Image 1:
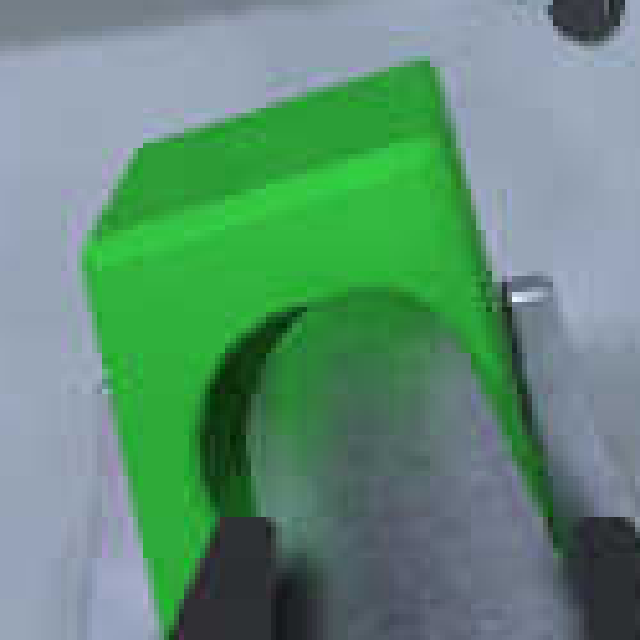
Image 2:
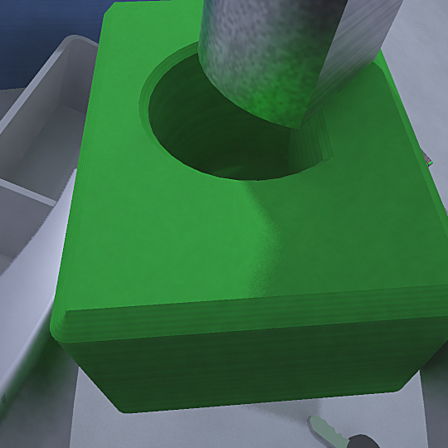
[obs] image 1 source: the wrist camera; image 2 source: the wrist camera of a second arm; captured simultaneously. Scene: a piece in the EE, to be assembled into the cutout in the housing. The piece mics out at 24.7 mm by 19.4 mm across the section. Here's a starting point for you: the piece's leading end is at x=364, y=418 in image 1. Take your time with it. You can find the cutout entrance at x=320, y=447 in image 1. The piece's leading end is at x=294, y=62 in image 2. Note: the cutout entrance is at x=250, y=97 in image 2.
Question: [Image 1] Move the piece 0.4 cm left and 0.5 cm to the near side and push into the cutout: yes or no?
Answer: No. That move goes the wrong way. Swing the piece's back end 10° left and 4° to the far side, pivoting on its tip. Twist it 41° counterclockwise, as seen from its back end. Move the piece 0.4 cm left and 0.5 cm to the far side. Then slide it straight in.
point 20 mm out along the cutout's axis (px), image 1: x=304, y=583
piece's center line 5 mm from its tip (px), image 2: x=306, y=26
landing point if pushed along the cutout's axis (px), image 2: x=292, y=80
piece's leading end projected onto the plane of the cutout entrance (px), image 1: x=365, y=402
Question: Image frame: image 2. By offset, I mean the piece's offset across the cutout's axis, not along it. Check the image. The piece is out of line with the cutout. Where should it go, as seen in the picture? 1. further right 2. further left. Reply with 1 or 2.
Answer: 2
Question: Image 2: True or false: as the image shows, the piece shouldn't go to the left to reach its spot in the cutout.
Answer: False
